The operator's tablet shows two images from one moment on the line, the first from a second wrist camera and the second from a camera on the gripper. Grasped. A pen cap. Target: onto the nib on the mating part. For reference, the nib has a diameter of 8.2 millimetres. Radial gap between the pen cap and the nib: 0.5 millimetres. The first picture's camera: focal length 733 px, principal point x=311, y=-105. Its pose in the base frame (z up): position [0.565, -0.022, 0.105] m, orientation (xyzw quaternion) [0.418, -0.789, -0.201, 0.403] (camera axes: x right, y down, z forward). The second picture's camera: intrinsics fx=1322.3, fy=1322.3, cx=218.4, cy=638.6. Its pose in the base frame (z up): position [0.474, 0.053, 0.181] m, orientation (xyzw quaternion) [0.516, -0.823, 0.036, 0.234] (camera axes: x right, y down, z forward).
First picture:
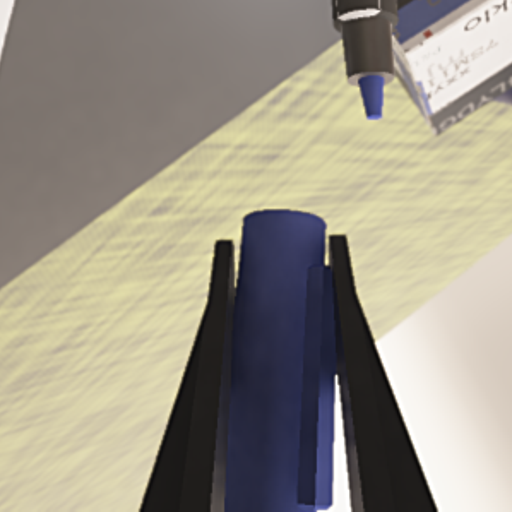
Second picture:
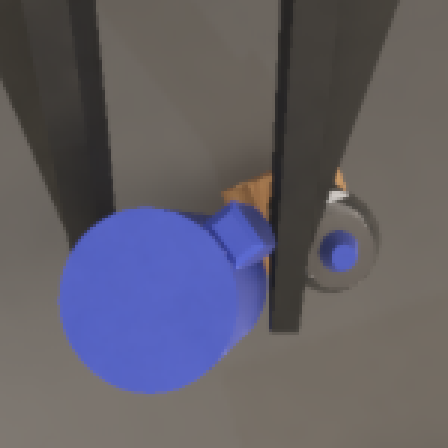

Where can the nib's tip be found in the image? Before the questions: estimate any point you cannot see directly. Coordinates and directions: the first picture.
x=374, y=117
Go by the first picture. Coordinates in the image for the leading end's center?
x=284, y=219
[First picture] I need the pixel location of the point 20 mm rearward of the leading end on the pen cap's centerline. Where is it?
x=273, y=391
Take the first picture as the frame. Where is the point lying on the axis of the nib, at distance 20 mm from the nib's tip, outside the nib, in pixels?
x=388, y=266
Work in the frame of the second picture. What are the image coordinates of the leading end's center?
x=200, y=284
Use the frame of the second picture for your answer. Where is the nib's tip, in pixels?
x=343, y=257
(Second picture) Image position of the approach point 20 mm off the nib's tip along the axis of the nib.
x=364, y=282
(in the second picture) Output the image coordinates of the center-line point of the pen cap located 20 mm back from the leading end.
x=171, y=294
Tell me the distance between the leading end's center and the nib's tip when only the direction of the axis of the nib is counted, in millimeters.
13
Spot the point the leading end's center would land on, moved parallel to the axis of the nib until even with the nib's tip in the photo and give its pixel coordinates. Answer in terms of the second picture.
x=202, y=267
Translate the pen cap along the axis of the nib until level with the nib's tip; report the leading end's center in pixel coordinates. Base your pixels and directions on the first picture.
x=282, y=122
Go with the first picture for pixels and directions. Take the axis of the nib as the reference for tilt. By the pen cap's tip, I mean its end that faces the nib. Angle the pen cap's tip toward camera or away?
toward
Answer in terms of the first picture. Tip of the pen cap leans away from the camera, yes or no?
Yes
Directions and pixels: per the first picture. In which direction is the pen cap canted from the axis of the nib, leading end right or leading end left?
right
